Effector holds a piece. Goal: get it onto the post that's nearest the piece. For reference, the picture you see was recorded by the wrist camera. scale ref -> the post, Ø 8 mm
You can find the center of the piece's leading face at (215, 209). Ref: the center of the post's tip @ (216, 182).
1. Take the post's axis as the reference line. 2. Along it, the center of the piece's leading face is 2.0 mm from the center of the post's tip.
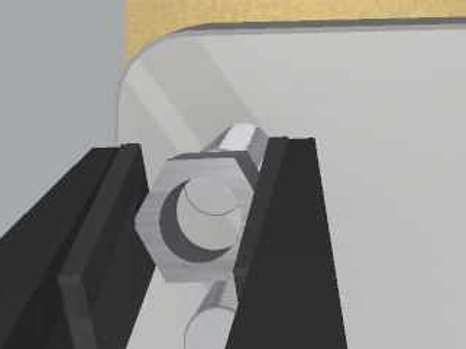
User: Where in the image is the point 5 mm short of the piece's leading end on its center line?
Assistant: (204, 217)
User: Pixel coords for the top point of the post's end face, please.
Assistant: (216, 148)
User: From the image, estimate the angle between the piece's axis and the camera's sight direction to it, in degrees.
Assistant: 16.2°
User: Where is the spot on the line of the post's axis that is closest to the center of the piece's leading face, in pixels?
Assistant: (212, 186)
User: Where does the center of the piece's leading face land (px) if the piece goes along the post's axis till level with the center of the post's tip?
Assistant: (219, 205)
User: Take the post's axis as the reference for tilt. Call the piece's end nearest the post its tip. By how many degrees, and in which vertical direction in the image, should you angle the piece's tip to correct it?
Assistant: 3.7° up
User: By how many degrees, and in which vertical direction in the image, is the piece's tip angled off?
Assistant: 3.7° down
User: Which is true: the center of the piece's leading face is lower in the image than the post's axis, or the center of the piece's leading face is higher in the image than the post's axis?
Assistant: Lower
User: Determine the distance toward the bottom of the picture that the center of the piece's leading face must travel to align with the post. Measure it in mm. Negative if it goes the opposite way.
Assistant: -2.6
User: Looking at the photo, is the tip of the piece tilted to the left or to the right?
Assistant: To the right.
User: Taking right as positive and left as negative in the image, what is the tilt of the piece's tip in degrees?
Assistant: 2.6°
